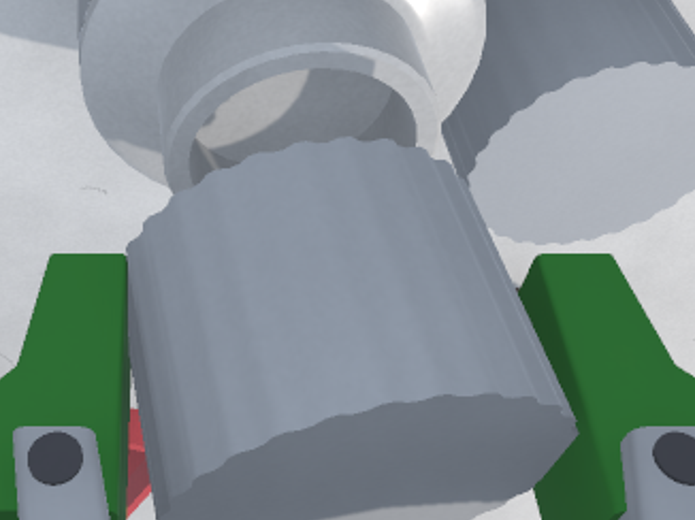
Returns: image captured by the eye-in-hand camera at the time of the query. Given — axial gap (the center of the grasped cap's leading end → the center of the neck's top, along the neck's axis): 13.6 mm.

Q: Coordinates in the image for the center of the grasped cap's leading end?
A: (295, 259)
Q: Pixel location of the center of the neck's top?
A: (302, 156)
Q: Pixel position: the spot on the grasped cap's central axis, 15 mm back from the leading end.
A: (332, 380)
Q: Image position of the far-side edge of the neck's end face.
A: (318, 236)
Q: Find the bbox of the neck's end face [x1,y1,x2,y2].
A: [169, 52, 436, 240]
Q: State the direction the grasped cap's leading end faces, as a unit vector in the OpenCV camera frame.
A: [-0.17, -0.79, 0.59]
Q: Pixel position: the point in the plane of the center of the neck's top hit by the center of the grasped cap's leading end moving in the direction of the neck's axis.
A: (277, 169)
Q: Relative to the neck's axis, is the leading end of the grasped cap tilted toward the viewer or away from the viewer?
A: toward
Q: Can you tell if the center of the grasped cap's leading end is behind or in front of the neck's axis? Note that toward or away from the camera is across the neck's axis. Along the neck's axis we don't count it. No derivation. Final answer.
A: behind
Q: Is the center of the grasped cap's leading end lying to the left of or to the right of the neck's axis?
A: left
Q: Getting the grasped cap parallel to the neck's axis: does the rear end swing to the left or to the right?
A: left
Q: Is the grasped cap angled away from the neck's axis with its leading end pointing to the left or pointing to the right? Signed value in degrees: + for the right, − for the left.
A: -4
